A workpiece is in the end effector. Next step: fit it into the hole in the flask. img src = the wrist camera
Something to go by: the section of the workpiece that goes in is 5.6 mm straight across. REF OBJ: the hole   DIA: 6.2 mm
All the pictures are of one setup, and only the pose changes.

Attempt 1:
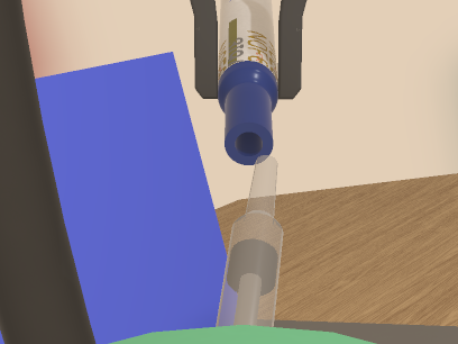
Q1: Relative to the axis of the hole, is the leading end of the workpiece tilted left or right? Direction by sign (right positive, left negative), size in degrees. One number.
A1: 7
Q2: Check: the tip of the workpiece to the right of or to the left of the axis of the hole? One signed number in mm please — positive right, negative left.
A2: 3.7

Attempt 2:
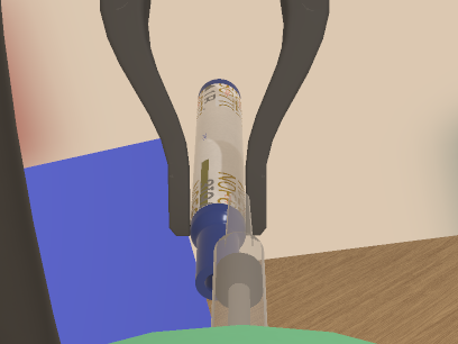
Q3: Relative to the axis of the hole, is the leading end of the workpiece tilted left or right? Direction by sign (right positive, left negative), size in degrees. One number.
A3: 1
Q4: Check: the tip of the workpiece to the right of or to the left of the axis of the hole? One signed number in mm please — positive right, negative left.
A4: 4.9

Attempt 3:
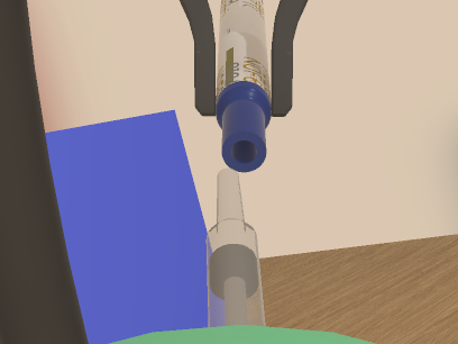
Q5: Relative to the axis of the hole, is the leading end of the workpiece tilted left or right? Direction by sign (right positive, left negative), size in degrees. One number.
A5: -3
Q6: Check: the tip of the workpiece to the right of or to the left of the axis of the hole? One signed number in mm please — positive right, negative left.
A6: -3.6

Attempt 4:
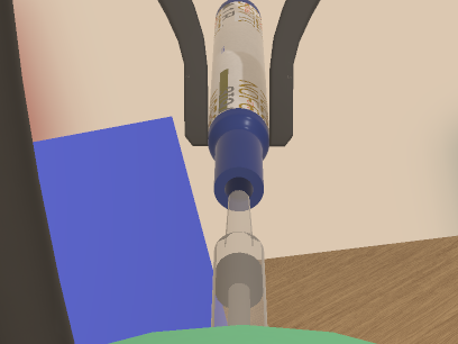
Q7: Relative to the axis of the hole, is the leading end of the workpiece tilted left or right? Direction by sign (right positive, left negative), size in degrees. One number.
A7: 0
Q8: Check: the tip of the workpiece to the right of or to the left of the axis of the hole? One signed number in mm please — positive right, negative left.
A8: 0.0

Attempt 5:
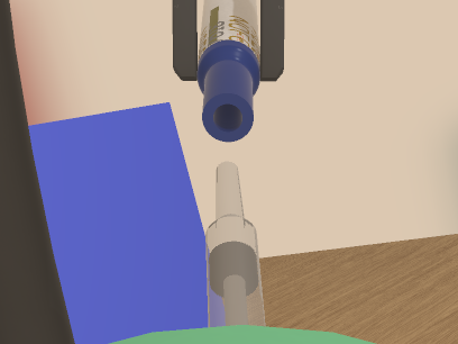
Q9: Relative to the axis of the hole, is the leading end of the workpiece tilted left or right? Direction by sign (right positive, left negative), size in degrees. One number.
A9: -3

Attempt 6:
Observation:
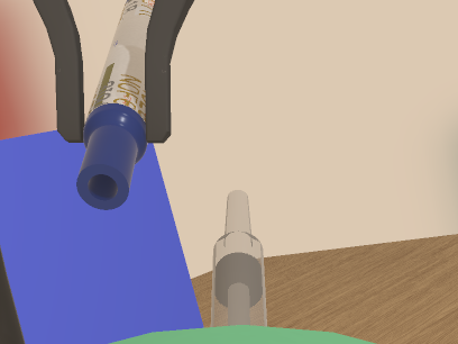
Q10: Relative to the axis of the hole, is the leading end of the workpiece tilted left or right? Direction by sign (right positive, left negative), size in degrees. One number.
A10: 0
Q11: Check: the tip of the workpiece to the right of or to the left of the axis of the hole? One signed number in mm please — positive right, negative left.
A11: 28.4

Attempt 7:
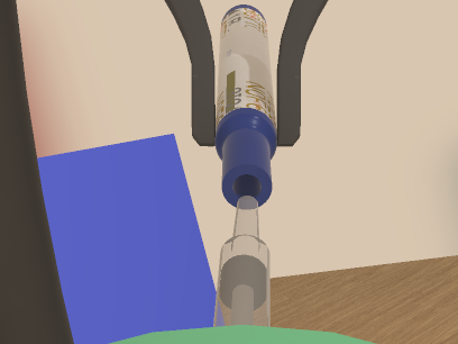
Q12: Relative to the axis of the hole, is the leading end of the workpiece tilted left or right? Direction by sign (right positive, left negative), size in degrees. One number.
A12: 2
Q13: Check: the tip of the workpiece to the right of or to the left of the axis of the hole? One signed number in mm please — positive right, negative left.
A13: 0.1

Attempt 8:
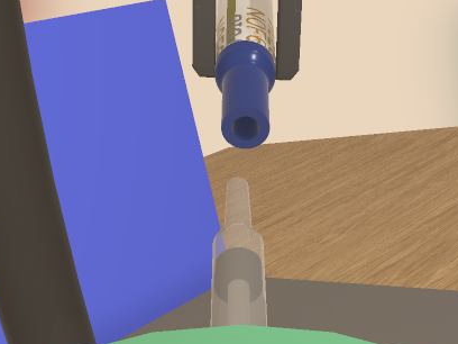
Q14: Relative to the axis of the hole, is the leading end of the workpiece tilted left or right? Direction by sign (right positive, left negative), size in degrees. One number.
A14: -1
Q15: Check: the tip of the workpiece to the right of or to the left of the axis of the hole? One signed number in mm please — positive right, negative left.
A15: -1.7
